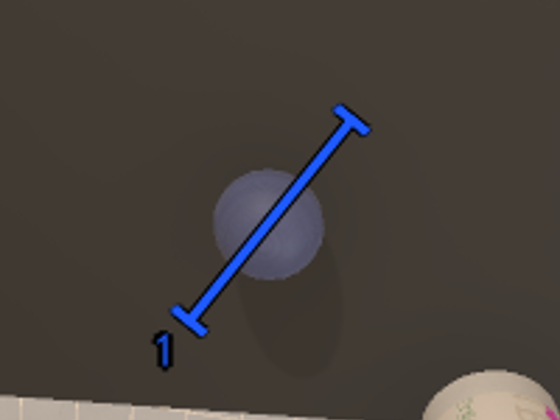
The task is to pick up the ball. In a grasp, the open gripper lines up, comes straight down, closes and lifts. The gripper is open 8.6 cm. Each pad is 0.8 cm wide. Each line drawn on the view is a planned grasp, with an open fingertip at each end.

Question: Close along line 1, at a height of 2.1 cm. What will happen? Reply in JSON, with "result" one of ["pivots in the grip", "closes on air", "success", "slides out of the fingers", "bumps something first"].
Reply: {"result": "success"}
